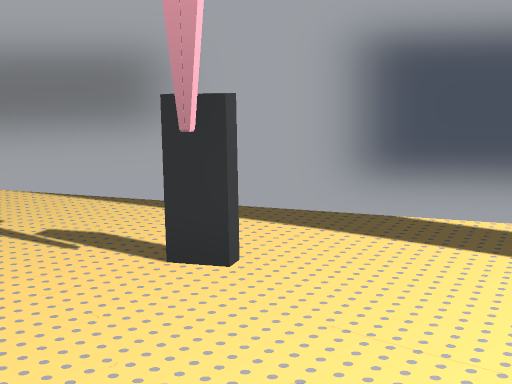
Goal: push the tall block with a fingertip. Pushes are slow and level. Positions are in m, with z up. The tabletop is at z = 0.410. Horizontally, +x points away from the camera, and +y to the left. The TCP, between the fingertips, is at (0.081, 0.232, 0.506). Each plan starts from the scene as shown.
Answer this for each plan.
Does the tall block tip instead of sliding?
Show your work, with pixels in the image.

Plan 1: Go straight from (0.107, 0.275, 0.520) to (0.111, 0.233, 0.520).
Center of mass: (200, 178)
Path: (127, 109) to (188, 108)
The push is 0.110 m up, and the edge of the base is 0.026 m past the center of mass.
Tipping takes table friction over about 0.2, and most tables have more.
Answer: Yes.

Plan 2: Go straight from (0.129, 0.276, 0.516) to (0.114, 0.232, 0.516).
Center of mass: (200, 178)
Path: (131, 113) to (191, 113)
The push is 0.106 m up, and the edge of the base is 0.024 m past the center of mass.
Tipping takes table friction over about 0.2, and most tables have more.
Answer: Yes.
